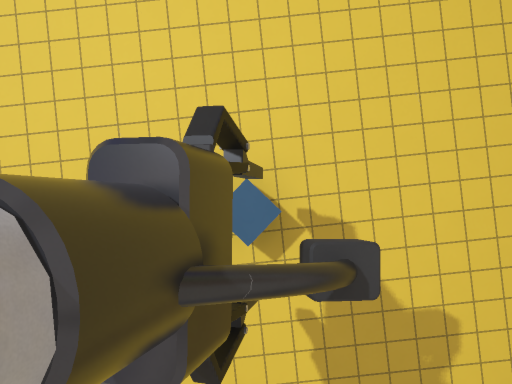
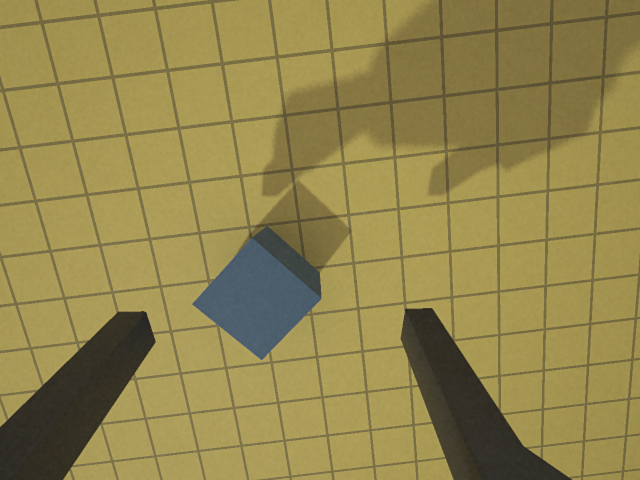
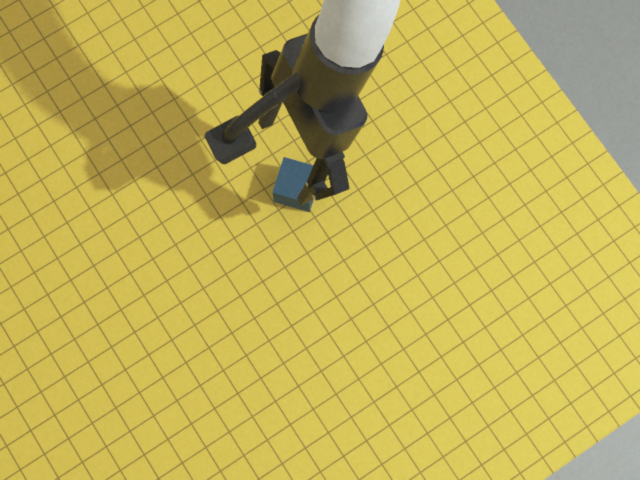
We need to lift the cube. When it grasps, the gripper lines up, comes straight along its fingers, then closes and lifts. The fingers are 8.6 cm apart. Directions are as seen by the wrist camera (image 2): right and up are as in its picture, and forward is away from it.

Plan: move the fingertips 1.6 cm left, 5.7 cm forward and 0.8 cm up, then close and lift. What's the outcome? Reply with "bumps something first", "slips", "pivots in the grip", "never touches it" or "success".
success

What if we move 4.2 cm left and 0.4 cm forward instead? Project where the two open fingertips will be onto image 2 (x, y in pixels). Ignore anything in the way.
(41, 323) and (283, 320)

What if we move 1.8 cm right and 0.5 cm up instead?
(205, 314) and (455, 311)

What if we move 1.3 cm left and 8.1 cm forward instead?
(207, 287) and (344, 286)

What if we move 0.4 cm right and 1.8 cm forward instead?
(187, 313) and (399, 311)

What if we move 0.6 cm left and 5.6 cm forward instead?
(202, 295) and (362, 294)

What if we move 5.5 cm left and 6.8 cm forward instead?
(125, 291) and (274, 290)

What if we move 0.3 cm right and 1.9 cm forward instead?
(187, 312) and (397, 310)

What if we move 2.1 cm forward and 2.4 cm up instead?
(181, 254) and (388, 253)
